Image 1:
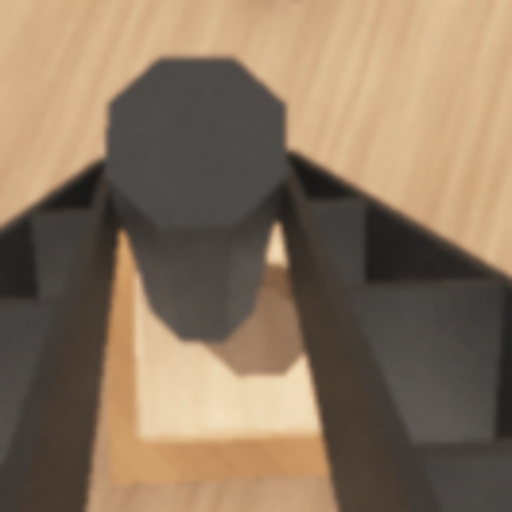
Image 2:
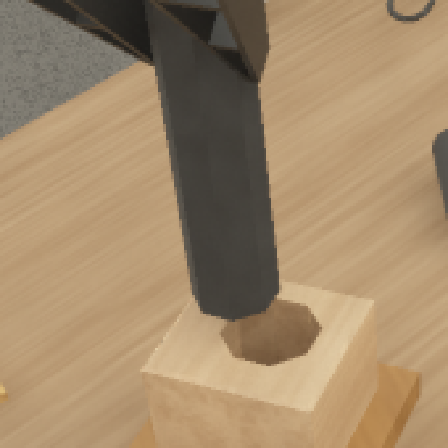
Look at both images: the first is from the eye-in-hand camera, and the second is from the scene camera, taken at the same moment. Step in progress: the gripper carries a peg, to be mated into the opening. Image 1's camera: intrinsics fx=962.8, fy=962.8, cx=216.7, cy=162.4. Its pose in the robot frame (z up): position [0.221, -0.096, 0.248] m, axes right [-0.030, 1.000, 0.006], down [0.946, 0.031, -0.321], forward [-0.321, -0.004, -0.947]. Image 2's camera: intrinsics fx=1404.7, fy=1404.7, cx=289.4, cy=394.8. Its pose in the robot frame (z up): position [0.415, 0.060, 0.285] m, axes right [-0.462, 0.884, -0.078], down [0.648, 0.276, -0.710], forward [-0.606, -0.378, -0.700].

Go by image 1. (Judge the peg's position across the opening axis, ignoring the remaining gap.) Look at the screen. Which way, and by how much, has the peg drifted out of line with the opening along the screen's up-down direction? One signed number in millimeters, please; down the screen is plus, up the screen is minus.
-5 mm
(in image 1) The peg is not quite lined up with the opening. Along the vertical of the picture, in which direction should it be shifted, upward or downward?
Downward
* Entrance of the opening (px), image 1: (258, 318)
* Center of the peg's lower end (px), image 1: (202, 290)
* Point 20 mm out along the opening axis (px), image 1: (263, 300)
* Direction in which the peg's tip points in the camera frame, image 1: [-0.01, 0.32, 0.95]
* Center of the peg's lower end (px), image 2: (236, 291)
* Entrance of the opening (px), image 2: (271, 331)
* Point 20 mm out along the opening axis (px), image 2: (264, 271)
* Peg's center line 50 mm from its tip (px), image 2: (214, 130)
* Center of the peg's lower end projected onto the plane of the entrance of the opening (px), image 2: (238, 309)
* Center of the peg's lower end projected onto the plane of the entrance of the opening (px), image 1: (202, 296)
